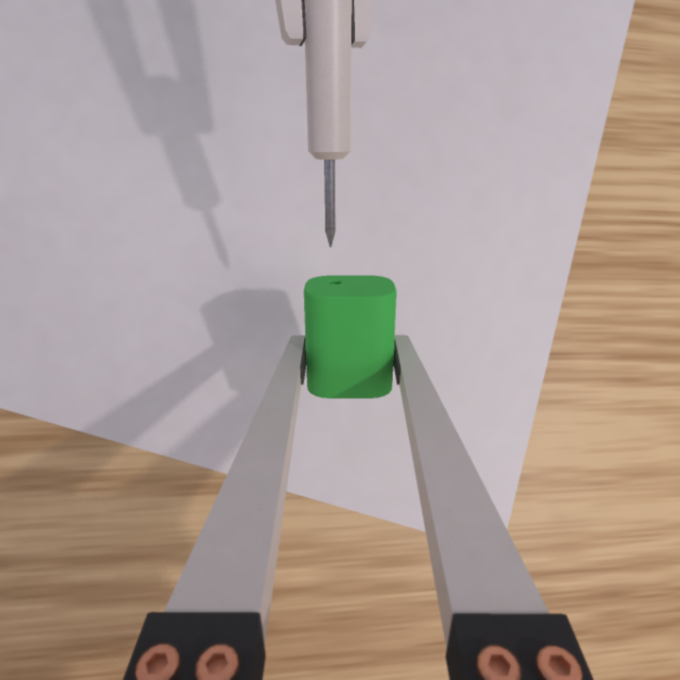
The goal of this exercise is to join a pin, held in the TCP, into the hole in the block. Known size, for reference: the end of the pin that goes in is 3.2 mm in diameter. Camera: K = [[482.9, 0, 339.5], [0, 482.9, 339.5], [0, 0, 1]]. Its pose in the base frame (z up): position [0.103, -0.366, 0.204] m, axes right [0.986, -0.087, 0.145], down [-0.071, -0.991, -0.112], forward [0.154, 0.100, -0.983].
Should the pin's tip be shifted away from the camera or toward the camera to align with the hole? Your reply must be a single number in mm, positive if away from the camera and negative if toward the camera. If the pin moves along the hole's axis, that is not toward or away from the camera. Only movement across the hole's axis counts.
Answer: -1.8
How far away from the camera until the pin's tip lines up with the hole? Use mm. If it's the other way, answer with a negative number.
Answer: -1.8
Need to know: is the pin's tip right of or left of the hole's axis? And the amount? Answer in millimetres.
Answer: 1.3 mm left
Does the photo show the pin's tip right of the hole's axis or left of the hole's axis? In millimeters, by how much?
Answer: 1.3 mm left
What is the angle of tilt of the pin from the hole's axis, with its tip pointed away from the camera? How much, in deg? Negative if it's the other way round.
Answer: 0
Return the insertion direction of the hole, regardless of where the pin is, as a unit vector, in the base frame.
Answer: [0.00, -0.87, -0.50]
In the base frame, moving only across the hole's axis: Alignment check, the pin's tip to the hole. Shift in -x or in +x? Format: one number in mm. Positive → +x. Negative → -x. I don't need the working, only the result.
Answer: 1.0
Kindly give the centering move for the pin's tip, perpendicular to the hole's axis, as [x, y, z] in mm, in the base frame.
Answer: [1.0, -1.0, 1.7]
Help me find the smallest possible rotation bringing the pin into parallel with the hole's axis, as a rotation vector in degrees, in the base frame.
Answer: [0, 0, 0]
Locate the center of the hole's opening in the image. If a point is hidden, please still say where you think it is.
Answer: [335, 282]
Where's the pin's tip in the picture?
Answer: [330, 247]
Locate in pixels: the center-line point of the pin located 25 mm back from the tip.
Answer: [329, 159]
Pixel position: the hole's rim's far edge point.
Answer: [334, 280]
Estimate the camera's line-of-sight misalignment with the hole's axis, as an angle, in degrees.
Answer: 73
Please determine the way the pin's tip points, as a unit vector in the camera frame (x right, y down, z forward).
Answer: [0.00, 0.92, 0.40]
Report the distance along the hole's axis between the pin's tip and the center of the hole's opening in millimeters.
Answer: 10.5 mm
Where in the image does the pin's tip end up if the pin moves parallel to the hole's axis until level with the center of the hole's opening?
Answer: [330, 280]
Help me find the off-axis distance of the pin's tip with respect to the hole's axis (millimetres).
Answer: 2.2
